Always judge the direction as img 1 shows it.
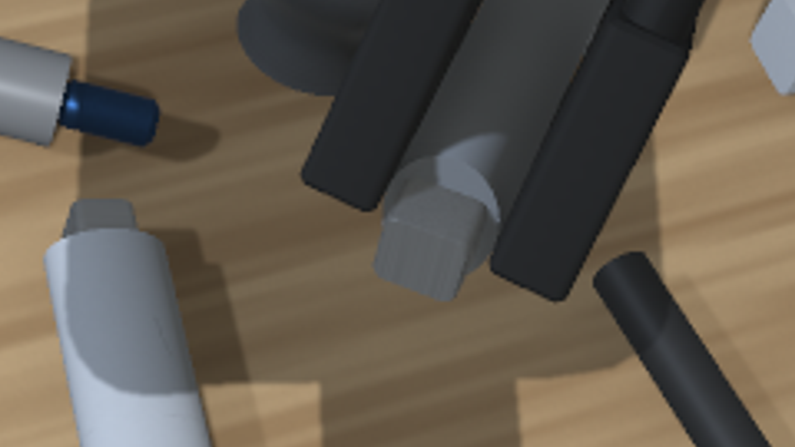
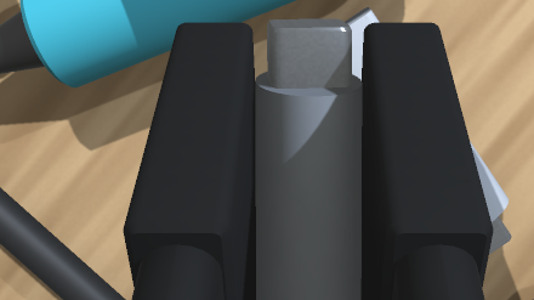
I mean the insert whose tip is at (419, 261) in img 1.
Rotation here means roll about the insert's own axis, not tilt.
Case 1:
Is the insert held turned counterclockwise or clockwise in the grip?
Counterclockwise
